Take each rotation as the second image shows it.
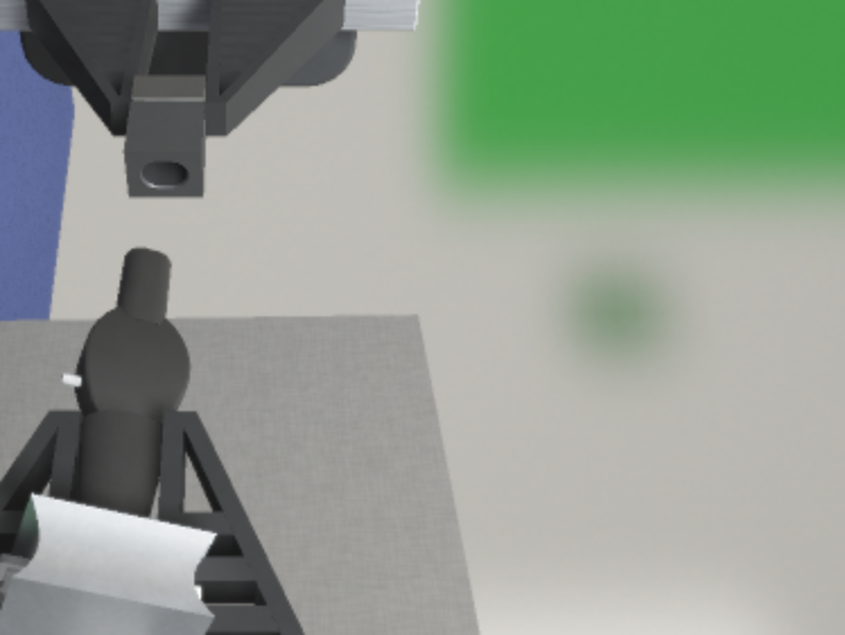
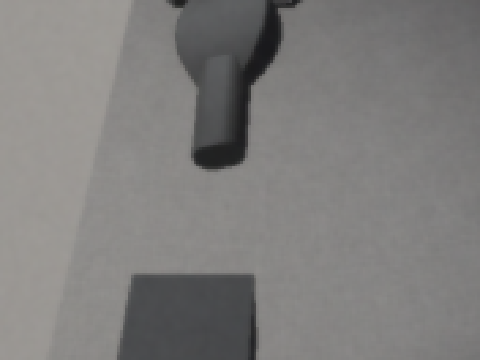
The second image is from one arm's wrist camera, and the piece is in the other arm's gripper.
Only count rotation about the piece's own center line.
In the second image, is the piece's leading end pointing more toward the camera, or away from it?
Toward

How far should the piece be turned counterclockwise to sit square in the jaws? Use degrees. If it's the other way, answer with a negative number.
-19

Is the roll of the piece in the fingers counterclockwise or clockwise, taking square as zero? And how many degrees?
19 deg counterclockwise
